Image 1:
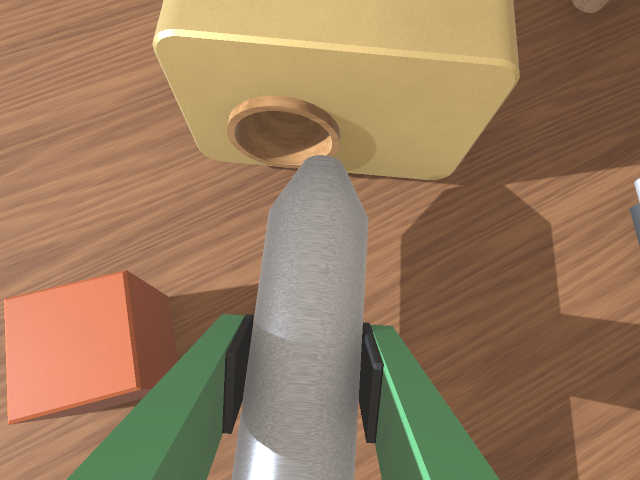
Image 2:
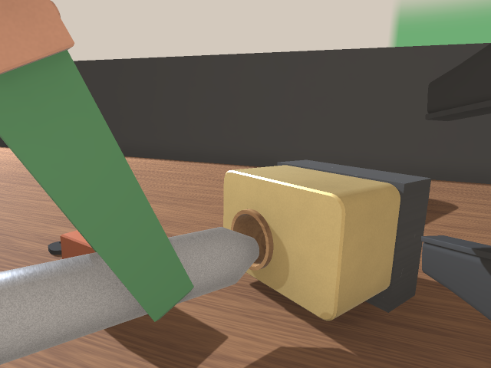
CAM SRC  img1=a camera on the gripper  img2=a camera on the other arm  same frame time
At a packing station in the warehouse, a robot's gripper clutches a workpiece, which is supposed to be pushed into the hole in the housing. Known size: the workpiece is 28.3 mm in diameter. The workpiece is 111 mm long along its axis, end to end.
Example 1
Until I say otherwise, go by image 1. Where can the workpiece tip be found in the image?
(323, 165)
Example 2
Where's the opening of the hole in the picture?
(283, 140)
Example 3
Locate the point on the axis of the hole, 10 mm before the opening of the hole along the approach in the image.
(279, 169)
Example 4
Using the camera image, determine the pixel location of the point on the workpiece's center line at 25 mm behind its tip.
(315, 245)
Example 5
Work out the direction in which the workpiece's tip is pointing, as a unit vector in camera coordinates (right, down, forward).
[0.09, -0.94, 0.33]
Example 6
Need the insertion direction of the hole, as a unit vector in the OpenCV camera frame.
[0.08, -0.94, 0.32]
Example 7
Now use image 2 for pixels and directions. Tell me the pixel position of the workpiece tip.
(252, 248)
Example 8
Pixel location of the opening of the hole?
(248, 240)
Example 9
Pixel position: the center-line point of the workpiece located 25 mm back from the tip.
(210, 259)
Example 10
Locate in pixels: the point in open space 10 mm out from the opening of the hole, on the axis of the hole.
(234, 243)
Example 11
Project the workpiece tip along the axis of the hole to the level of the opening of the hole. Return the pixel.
(263, 245)
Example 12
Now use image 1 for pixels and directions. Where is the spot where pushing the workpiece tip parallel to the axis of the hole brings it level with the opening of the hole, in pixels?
(325, 142)
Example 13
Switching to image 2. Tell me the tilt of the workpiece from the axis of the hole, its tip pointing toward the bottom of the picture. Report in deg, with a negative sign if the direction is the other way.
1
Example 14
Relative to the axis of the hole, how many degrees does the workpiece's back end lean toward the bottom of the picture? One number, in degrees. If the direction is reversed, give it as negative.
-1
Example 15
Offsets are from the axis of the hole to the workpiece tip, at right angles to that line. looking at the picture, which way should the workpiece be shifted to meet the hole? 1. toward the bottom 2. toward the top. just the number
2
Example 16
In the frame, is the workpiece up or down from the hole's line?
It's down from the line in the frame.
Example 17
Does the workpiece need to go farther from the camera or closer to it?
Farther from the camera, by 12 mm.
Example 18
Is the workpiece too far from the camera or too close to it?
Too close to the camera, by 12 mm.
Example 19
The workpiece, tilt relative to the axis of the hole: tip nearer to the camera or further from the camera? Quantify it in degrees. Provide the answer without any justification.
0°
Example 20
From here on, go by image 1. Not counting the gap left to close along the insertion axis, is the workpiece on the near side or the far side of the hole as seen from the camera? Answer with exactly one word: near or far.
near
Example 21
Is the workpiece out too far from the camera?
No
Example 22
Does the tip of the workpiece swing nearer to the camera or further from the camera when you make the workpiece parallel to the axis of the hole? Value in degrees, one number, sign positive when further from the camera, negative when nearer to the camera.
0
